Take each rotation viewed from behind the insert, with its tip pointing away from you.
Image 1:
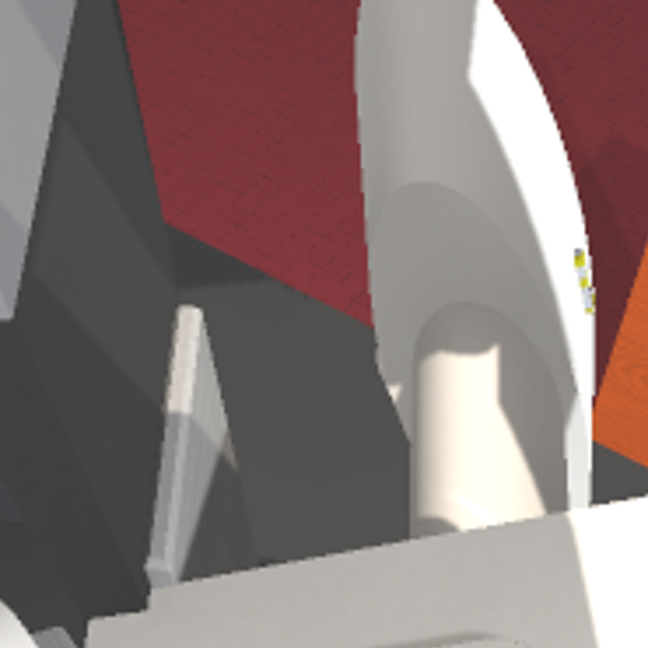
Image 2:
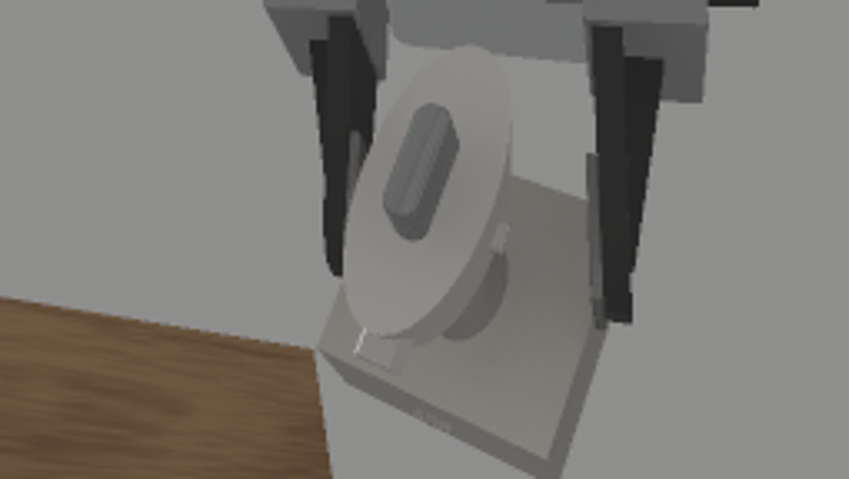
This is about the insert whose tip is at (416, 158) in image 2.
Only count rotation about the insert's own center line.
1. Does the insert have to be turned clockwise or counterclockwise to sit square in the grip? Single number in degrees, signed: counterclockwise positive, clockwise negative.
-16
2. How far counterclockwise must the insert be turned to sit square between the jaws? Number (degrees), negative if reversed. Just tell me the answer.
-16
